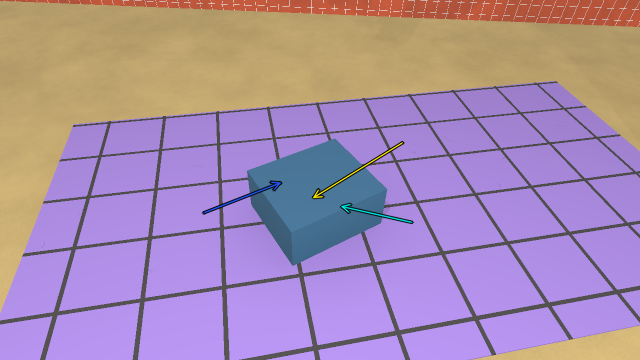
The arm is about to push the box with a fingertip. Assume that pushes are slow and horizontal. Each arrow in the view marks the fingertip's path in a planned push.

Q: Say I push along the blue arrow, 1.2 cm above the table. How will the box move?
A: It slides, and turns clockwise by about 30° (seen from above).

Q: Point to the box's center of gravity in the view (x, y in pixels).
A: [315, 197]
